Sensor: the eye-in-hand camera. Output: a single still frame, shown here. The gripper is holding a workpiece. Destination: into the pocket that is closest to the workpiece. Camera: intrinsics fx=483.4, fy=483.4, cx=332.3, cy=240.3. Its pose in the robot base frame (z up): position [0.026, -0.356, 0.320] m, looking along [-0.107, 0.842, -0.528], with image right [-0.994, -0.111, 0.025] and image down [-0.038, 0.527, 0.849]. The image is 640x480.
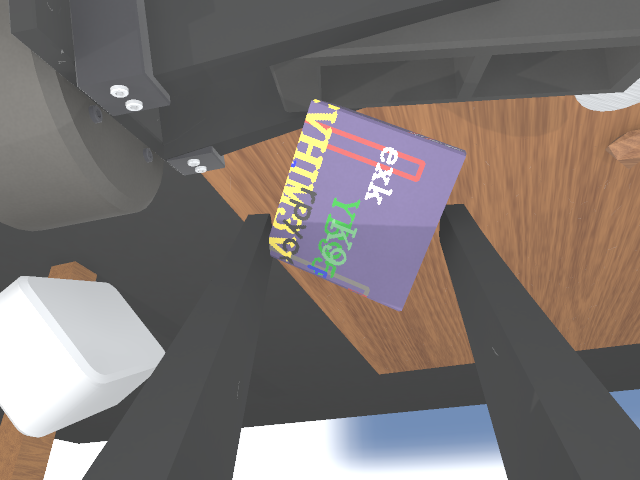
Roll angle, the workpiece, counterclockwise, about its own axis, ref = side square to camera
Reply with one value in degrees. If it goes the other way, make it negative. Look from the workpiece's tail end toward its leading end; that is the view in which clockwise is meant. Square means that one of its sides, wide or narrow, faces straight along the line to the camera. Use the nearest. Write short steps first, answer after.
Across its leading end, its midline runs from (326,101) to (464,151)
Square to the camera, that would run from (324,101) to (464,150)
So it's rolled about 8° counterclockwise
So: 8

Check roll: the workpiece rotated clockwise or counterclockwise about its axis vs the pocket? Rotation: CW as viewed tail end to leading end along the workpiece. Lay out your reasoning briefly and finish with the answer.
Across its leading end, its midline runs from (326,101) to (464,151)
Matched to the pocket, that would run from (324,101) to (464,150)
So it's rolled about 9° counterclockwise
So: Counterclockwise

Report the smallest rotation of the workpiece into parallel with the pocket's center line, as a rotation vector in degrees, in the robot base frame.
[28, -16, 8]

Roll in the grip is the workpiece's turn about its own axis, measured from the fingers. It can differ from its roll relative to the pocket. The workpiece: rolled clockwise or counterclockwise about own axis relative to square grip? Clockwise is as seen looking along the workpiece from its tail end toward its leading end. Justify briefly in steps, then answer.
Across its leading end, its midline runs from (326,101) to (464,151)
Square in the fingers, that would run from (323,101) to (462,150)
So it's rolled about 14° counterclockwise
So: Counterclockwise

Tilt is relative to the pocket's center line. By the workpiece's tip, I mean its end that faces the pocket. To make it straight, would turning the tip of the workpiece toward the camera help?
No

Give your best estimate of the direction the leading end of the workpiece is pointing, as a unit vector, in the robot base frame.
[-0.25, -0.75, -0.61]

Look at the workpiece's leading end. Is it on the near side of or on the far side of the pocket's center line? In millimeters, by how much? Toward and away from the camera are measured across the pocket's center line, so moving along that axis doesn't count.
12.6 mm to the near side

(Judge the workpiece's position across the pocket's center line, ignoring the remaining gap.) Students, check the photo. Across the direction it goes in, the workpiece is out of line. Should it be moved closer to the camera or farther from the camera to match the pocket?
Farther

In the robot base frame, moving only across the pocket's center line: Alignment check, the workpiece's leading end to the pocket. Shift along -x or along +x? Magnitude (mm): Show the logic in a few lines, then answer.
Move right ≈ 0.0 mm, along [-0.96, -0.26, 0.05]
Move to the far side ≈ 12.6 mm, along [-0.26, 0.89, -0.37]
x: 0.0 × -0.96 + 12.6 × -0.26 = -3.3 mm
So: 3.3 mm -x

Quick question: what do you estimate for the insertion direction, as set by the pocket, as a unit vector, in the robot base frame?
[0.06, -0.37, -0.93]

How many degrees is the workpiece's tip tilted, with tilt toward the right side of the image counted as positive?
24°

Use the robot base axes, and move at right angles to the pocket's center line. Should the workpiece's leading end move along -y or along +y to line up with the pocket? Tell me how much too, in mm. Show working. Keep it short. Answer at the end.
Move right ≈ 0.0 mm, along [-0.96, -0.26, 0.05]
Move to the far side ≈ 12.6 mm, along [-0.26, 0.89, -0.37]
y: 0.0 × -0.26 + 12.6 × 0.89 = 11.2 mm
So: 11.2 mm +y

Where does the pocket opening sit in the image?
(391,83)

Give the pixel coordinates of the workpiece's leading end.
(393,126)

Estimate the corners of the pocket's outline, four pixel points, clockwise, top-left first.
(314,66), (475,56), (456,98), (321,106)

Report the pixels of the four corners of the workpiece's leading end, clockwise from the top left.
(315,99), (336,104), (465,150), (464,152)

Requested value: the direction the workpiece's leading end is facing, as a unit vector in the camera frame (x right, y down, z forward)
[0.32, -0.90, -0.28]

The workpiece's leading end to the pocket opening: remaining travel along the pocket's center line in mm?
19.3 mm

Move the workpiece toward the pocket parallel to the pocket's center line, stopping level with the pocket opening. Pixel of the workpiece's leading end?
(390,63)

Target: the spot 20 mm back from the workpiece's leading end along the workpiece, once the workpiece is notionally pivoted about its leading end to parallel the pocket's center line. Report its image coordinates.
(398,194)

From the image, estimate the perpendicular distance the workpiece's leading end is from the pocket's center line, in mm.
12.6
